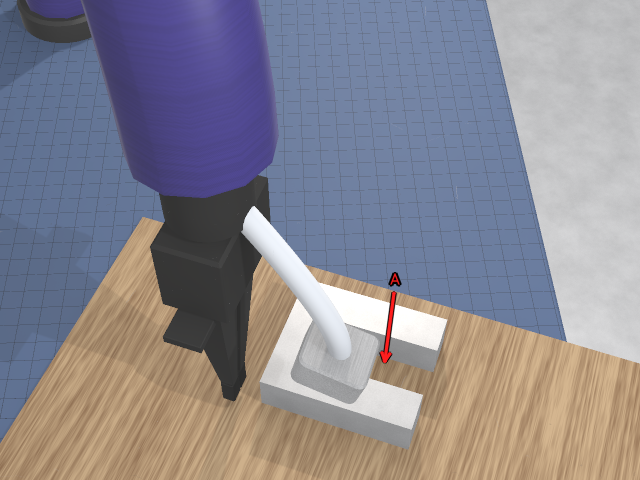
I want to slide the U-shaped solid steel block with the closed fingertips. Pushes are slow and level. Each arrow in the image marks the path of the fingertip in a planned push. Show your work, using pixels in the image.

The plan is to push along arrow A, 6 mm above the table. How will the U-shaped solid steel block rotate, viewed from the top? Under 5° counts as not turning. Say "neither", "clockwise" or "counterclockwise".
Center of mass: (347, 358)
Path: (394, 293) to (384, 361)
Looking along the push, its line passes 25 mm left of the center of mass.
Pushing on the left turns it clockwise.
Answer: clockwise
